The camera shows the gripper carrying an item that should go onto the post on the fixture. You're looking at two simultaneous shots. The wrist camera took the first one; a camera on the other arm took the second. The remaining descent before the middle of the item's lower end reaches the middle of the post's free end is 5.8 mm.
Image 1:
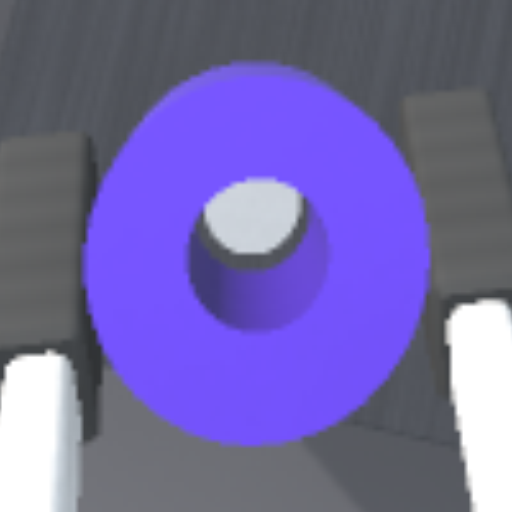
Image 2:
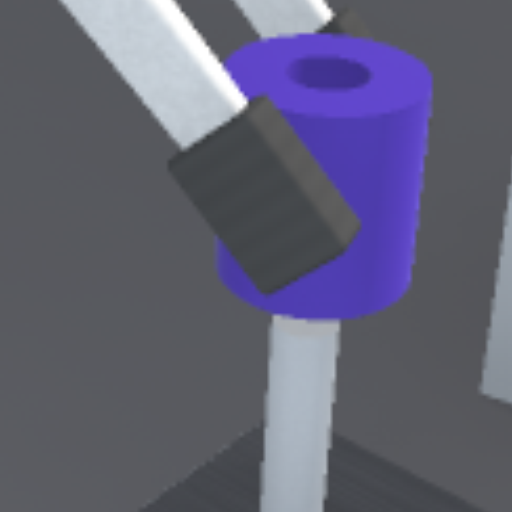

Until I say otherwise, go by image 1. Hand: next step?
It's lined up and straight, so slide it straight on.

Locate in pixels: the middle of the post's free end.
(252, 203)

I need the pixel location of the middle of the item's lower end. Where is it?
(252, 208)

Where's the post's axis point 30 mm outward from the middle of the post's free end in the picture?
(261, 272)

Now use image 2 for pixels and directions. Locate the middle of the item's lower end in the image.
(313, 269)

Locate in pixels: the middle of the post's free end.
(305, 319)

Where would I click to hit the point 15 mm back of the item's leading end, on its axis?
(323, 128)

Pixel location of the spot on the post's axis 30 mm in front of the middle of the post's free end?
(327, 33)

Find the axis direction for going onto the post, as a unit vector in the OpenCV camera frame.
[-0.03, 0.88, 0.47]

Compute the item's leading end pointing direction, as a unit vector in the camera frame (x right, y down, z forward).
[-0.03, 0.88, 0.47]

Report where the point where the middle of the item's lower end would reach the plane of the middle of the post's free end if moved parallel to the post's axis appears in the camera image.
(309, 319)

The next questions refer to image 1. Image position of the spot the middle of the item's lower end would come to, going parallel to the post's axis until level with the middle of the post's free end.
(251, 198)
